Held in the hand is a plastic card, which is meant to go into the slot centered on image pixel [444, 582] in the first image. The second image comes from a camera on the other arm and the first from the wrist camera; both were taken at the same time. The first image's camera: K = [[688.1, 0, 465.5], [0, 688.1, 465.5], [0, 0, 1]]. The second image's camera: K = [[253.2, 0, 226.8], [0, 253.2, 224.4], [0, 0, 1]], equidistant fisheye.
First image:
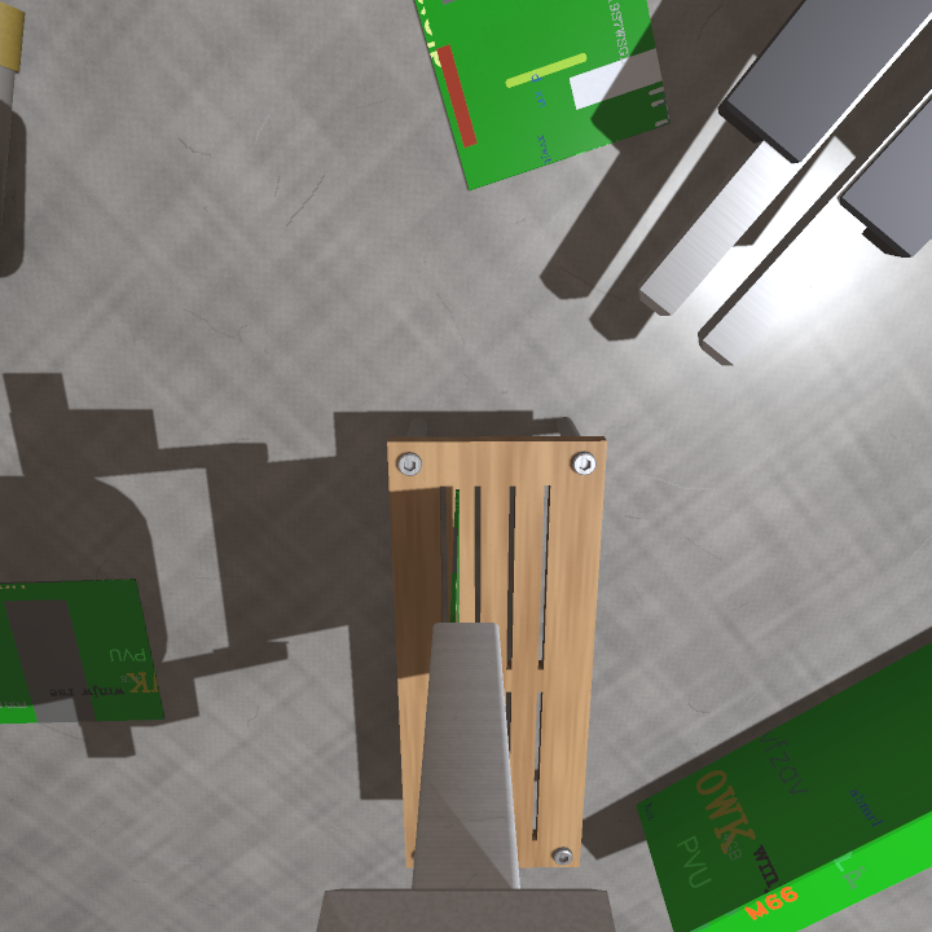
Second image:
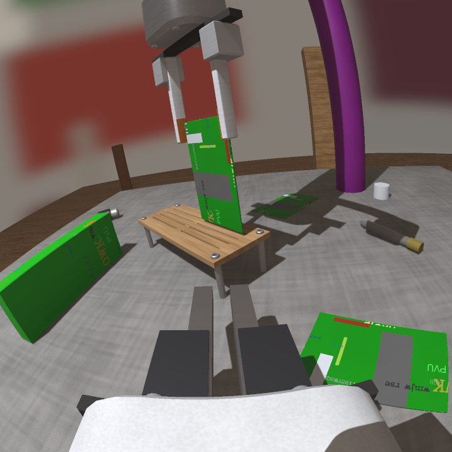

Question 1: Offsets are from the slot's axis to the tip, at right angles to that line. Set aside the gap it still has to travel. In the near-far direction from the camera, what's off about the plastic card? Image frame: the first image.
It's too near the camera.
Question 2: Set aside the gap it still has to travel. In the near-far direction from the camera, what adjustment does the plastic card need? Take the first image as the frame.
Move it farther from the camera.
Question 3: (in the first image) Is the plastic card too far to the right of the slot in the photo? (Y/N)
Y
